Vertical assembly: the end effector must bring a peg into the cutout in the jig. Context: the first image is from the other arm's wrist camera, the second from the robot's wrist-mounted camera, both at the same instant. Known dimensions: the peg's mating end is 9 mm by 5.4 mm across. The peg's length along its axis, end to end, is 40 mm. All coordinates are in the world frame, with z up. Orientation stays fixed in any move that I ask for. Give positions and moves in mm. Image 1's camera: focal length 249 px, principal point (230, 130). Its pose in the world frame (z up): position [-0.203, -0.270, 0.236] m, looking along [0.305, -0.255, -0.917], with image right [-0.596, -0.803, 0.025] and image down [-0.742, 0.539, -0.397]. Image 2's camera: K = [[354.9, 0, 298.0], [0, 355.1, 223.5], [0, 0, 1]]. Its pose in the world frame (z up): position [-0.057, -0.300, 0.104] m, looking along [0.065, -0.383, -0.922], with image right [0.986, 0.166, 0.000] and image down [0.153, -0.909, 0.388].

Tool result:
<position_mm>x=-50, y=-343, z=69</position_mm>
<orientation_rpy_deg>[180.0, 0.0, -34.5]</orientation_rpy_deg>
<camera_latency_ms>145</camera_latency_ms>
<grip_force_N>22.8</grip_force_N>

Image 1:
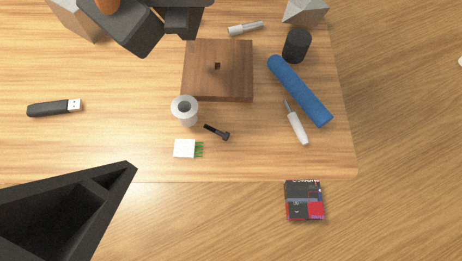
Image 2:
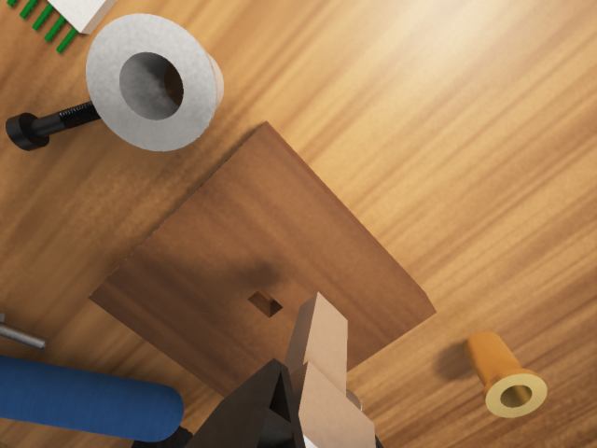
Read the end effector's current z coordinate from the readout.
69

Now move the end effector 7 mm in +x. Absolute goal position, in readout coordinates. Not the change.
x=-43, y=-343, z=69
